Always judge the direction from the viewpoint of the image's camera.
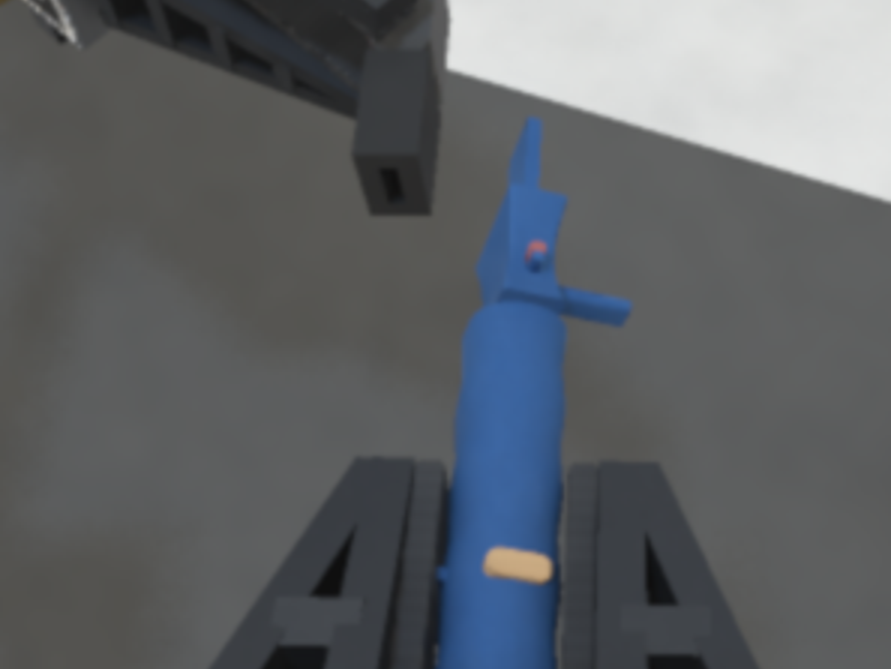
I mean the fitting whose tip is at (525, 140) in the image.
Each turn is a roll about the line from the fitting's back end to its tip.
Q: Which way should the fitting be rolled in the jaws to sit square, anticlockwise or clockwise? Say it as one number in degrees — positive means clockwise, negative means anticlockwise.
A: -18.7
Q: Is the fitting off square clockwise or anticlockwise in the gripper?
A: Clockwise
